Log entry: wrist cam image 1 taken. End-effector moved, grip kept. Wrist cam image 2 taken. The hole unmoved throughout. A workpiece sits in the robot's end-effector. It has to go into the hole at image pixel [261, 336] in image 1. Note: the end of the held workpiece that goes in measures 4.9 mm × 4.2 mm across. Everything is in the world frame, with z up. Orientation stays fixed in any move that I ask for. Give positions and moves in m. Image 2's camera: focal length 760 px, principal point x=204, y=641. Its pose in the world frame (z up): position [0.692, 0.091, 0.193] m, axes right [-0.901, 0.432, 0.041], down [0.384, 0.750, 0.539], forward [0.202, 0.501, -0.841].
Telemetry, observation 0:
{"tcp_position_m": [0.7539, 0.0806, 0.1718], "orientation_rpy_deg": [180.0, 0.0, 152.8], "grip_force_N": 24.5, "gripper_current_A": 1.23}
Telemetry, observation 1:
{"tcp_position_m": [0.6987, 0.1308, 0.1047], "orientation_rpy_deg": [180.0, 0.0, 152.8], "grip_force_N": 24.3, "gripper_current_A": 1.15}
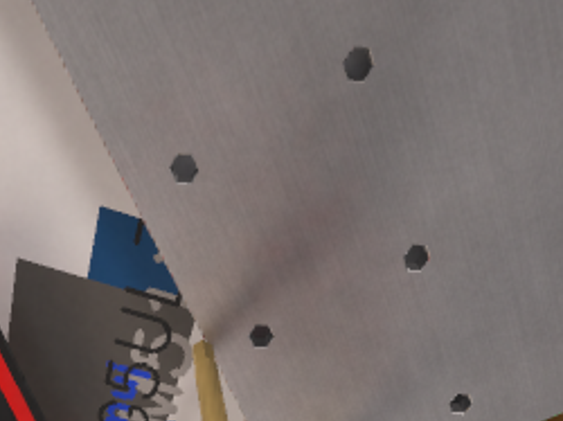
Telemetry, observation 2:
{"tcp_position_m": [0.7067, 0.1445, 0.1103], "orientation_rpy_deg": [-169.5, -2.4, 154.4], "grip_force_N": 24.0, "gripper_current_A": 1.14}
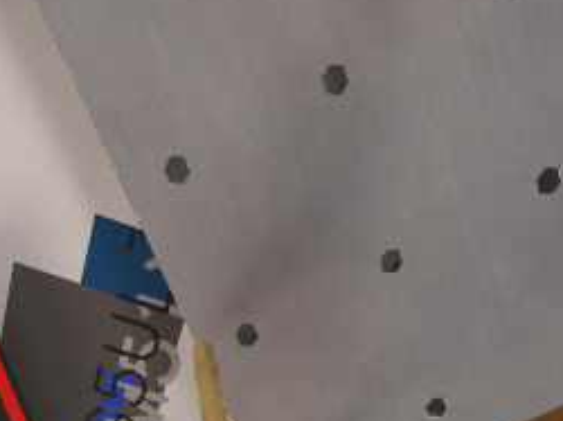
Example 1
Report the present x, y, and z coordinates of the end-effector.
[0.7067, 0.1445, 0.1103]
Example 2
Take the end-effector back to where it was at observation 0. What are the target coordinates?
[0.7539, 0.0806, 0.1718]
